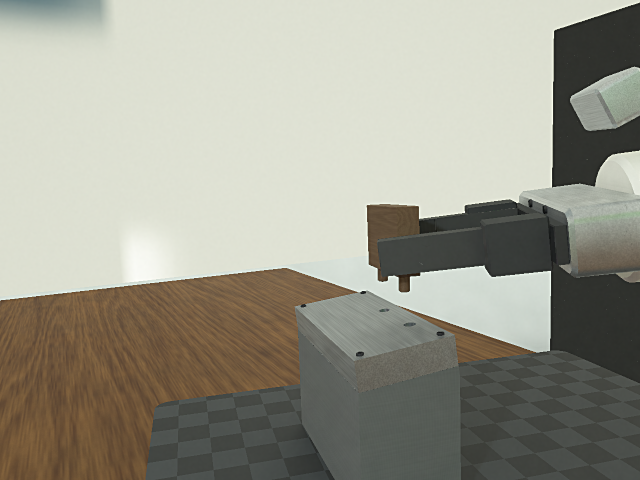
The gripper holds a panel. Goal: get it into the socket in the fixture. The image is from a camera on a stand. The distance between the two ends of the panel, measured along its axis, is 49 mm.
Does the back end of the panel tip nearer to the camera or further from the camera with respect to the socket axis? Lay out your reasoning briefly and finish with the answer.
If it were straight, the panel would be seen about 76° from end-on
It's seen about 79° from end-on
Its back end leans 79 - 76 = 3° further from the camera, so its leading end points nearer to the camera
So: further
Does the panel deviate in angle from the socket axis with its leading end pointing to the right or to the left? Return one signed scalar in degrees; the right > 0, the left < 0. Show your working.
Leading end at (393, 286)
30 mm back along its center line: (391, 236)
If it were straight, that would be at (386, 237)
The difference has a component of 4.9 px to the right
At about 1.68 px/mm, that's 4.9 / 1.68 = 2.9 mm
Its back end leans asin(2.9 / 30) = 6° that way, so its leading end points to the left
So: -6
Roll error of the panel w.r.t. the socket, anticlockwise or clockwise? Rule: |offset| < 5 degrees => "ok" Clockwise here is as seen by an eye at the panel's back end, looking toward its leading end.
ok
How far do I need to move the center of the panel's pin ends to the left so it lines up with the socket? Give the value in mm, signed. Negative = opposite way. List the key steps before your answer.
Leading end at (393, 286), socket at (396, 317)
Gap along the axis ≈ 21.1 mm
Pushed straight in, it lands at (397, 319)
Its miss has a component of 0.8 px to the right
Scale that way ≈ 1.63 px/mm
Offset = 0.8 / 1.63 = 0.5 mm
So: 0.5
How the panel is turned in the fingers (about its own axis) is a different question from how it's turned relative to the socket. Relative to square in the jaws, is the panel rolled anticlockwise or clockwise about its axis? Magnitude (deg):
22 degrees anticlockwise
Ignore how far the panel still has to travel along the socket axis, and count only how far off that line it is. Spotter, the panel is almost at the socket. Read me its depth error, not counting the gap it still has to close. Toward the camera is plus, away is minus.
+4.8 mm
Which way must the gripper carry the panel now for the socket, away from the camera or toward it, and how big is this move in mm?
Away from the camera, 4.8 mm.
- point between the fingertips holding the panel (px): (382, 247)
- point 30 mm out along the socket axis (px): (390, 270)
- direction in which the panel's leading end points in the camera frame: [0.04, 0.99, 0.10]
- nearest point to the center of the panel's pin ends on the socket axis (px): (392, 284)
